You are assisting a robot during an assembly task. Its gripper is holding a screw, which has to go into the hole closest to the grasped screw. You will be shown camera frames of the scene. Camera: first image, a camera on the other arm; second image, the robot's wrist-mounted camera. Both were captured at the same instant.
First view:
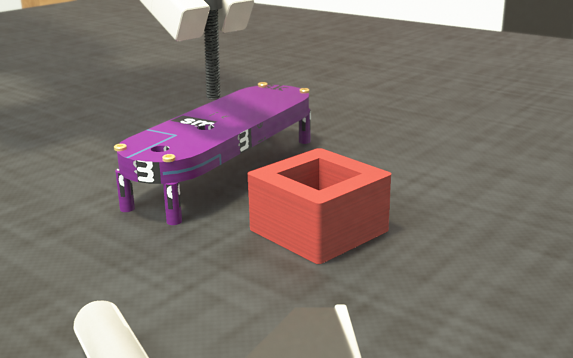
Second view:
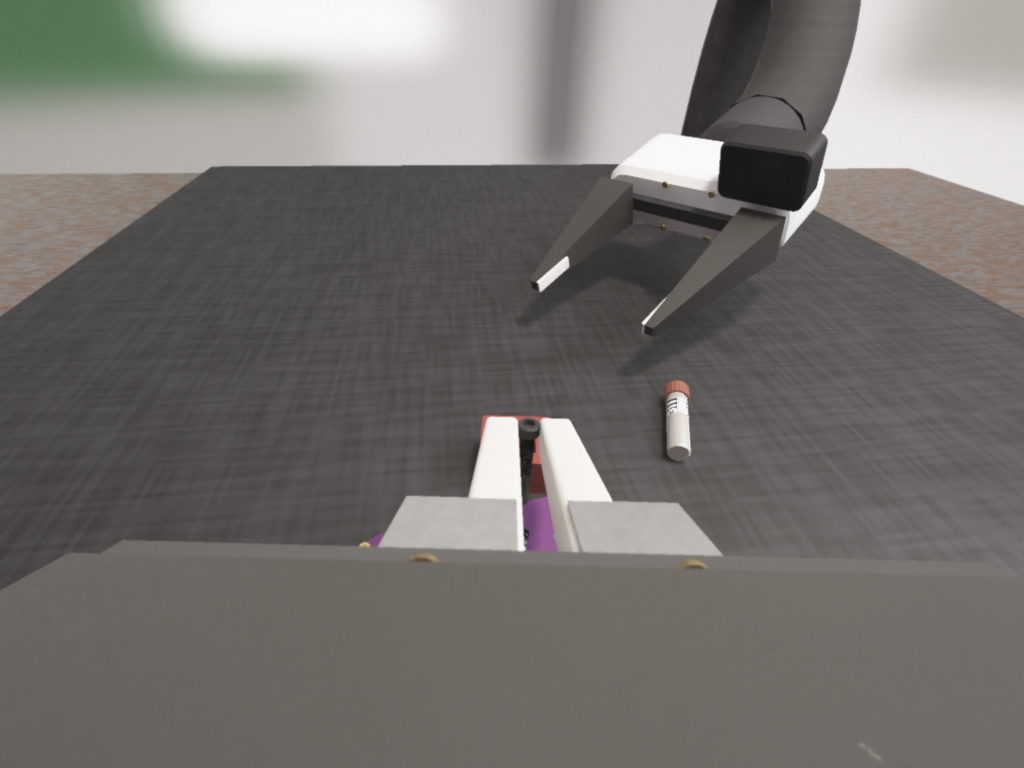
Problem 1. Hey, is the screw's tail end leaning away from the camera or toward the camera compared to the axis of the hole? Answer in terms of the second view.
away

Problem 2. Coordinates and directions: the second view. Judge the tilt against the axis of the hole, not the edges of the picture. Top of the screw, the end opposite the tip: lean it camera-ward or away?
Camera-ward

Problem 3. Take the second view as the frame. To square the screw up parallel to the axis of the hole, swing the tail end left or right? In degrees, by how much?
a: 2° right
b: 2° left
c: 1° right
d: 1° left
b

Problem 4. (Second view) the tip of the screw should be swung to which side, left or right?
right

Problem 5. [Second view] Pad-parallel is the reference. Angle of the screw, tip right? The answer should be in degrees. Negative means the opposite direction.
-2

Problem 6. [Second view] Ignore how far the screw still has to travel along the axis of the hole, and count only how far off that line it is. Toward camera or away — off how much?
5.5 mm away from the camera.

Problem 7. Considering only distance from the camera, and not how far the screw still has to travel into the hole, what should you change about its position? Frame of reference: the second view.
Move it closer to the camera
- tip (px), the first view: (213,97)
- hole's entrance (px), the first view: (205,127)
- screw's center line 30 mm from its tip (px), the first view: (210,10)
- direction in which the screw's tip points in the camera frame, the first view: [-0.02, 0.88, 0.47]
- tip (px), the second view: (521,500)
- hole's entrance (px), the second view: (521,534)
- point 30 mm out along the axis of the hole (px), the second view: (524,478)
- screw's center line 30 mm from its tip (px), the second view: (528,435)
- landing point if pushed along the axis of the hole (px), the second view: (520,521)
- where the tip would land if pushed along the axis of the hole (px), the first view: (215,130)

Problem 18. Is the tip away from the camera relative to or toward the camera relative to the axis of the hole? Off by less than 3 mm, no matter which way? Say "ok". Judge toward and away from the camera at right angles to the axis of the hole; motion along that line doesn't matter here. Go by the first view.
toward

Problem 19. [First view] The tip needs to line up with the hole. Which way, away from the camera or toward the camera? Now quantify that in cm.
away, 0.44 cm
